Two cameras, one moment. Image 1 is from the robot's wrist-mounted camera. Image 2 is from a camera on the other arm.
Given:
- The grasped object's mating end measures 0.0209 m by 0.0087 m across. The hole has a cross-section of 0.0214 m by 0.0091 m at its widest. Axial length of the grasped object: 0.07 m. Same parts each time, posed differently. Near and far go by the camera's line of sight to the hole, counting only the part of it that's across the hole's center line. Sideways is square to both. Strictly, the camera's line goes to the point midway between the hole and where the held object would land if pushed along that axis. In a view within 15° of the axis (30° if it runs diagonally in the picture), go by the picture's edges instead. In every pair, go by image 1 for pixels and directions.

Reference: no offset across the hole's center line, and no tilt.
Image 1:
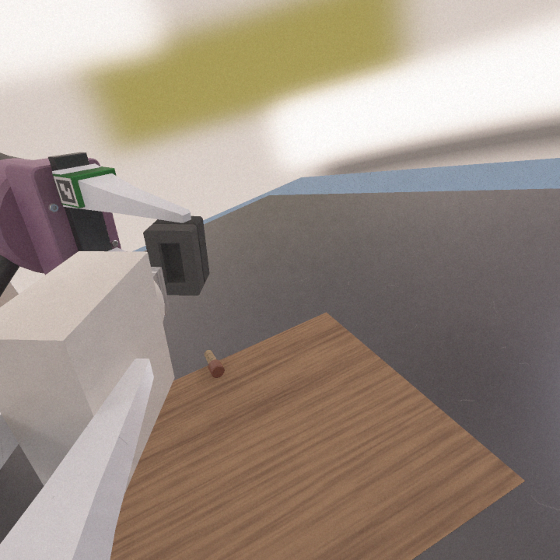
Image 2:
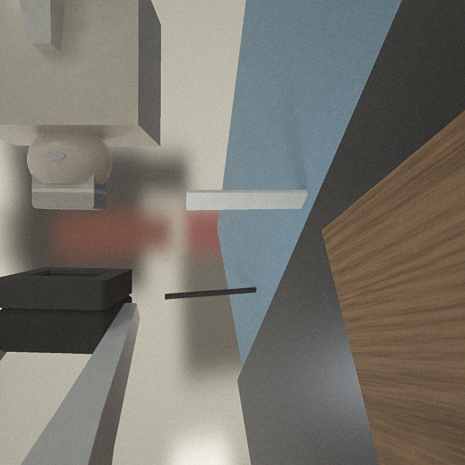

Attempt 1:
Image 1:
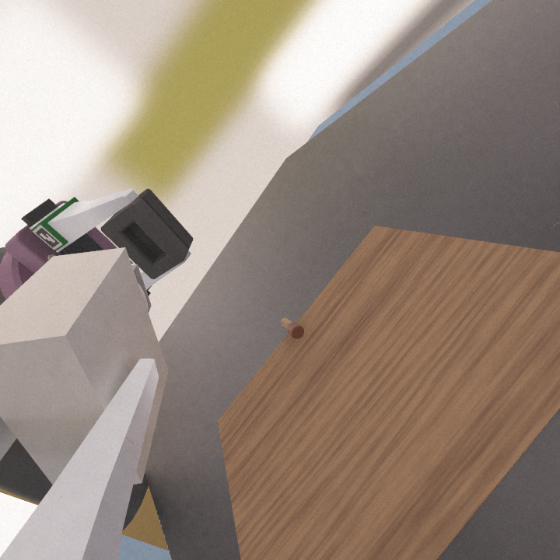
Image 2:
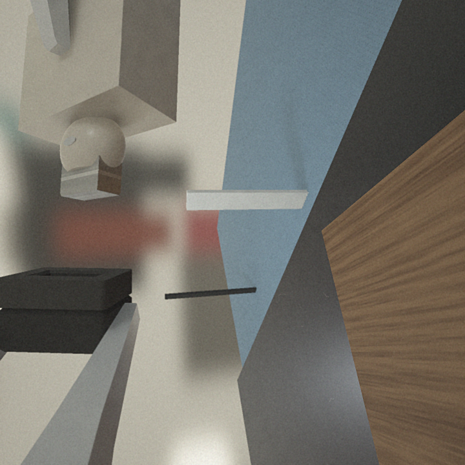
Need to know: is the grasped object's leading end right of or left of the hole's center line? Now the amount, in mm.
Right, 6.4 mm
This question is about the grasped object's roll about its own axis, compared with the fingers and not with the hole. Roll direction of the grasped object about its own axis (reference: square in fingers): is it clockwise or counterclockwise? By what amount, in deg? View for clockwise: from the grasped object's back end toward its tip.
Counterclockwise, 4.4°
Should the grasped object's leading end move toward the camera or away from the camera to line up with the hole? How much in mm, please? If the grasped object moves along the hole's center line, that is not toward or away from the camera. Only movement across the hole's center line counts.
Toward, 2.5 mm
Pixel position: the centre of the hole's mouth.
(143, 244)
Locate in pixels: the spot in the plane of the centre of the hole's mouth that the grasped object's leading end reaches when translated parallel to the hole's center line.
(153, 255)
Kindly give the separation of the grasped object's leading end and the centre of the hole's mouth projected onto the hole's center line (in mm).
27.1 mm

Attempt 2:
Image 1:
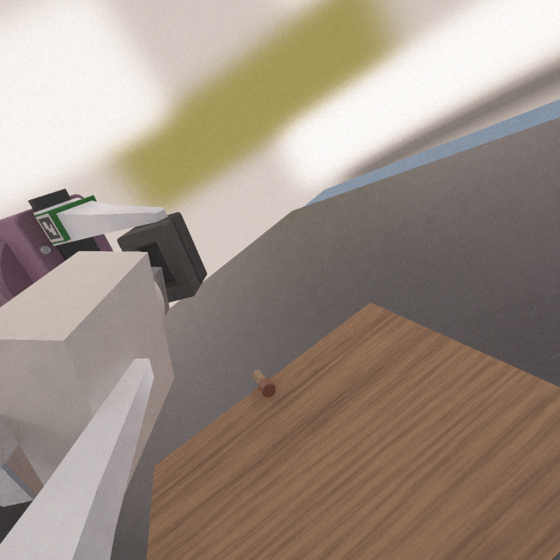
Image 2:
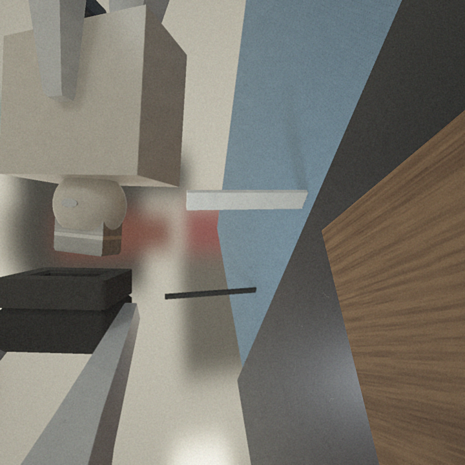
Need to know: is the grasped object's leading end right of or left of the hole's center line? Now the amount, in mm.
Right, 5.1 mm
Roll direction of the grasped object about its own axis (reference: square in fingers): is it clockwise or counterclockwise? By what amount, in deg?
Clockwise, 0.1°
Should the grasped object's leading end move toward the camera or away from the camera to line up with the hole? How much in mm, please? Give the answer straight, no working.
Toward, 3.2 mm
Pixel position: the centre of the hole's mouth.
(157, 268)
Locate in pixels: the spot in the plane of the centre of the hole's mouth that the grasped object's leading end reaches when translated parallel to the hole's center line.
(162, 280)
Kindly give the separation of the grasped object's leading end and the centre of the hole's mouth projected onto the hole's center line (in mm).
7.4 mm

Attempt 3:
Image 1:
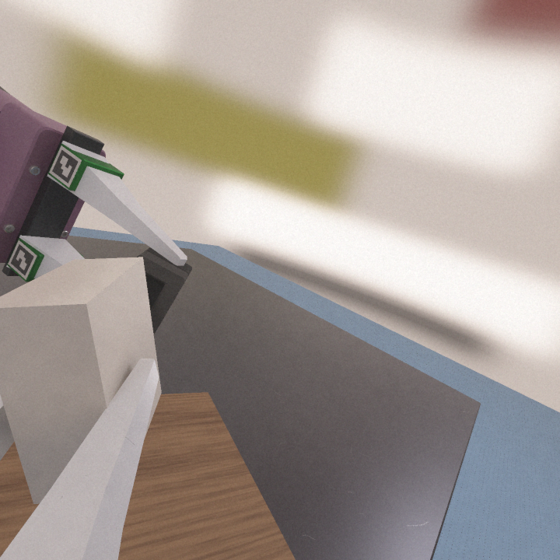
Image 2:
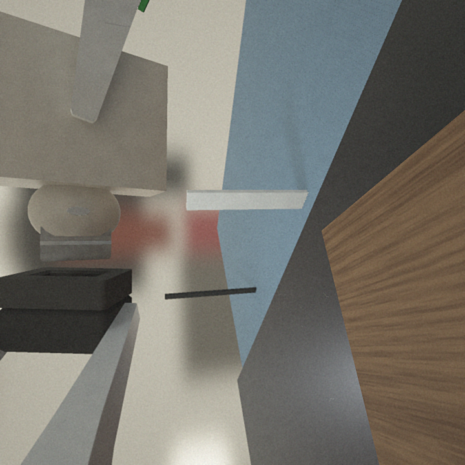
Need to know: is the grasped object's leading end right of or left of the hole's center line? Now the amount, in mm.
Left, 0.8 mm
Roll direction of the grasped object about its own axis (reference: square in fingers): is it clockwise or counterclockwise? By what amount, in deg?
Counterclockwise, 0.7°
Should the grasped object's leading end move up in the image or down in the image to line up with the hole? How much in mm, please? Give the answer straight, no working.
Up, 1.8 mm
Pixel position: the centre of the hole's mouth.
(144, 298)
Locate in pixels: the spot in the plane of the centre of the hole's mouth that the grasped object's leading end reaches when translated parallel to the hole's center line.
(143, 302)
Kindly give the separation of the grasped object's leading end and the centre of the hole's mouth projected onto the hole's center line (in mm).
4.9 mm

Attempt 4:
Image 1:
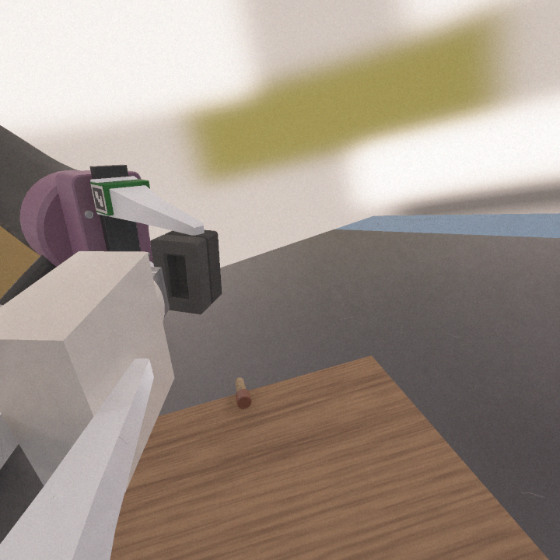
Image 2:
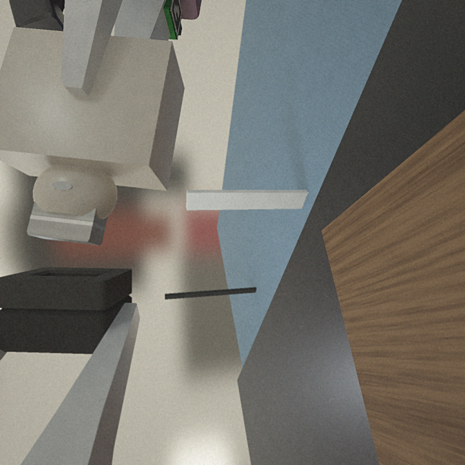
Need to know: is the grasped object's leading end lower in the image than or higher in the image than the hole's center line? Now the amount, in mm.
Higher, 1.8 mm
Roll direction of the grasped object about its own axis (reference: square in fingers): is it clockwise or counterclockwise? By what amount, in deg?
0.0°
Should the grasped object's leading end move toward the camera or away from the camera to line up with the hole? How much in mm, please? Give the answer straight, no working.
Toward, 2.6 mm
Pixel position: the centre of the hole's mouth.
(177, 278)
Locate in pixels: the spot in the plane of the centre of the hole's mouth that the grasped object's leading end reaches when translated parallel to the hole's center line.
(170, 277)
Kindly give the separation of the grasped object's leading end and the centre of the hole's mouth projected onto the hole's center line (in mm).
11.7 mm
